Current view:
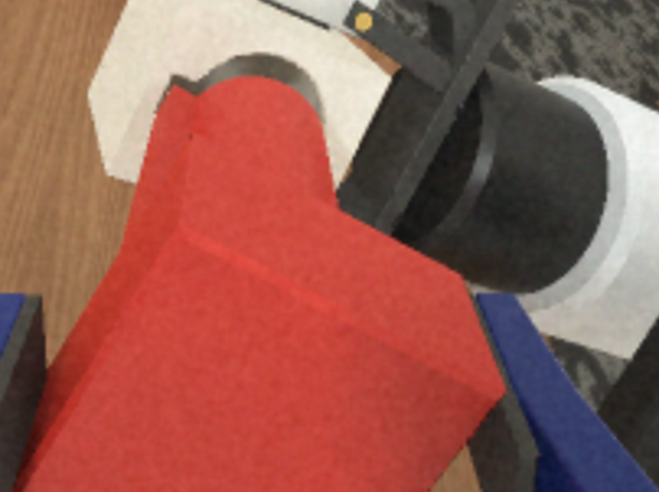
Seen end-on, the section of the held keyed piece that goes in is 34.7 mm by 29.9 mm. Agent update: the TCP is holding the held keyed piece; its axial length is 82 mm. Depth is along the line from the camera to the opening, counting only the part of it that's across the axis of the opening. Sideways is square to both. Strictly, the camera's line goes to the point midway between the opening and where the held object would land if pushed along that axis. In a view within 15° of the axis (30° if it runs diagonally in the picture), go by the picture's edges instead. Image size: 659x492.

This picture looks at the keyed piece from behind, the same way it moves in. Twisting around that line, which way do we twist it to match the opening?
Counterclockwise.
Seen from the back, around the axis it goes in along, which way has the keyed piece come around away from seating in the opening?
Clockwise
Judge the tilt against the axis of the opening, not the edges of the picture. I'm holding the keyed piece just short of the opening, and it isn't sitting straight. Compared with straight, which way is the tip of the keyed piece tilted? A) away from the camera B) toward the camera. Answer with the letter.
A
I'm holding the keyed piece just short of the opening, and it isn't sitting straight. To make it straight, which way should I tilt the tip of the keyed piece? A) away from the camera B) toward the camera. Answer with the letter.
B
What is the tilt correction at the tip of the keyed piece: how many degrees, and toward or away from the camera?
8° toward the camera
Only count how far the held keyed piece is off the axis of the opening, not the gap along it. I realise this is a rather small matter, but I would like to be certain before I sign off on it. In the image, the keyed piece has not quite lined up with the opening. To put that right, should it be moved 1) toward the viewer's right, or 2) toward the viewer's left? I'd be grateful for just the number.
1
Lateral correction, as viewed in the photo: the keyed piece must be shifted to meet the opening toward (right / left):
Right
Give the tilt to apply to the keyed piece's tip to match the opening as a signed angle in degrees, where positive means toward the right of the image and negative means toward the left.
-12°
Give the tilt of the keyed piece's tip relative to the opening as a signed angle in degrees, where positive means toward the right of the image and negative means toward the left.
+12°
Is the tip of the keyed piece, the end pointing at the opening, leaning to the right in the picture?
Yes
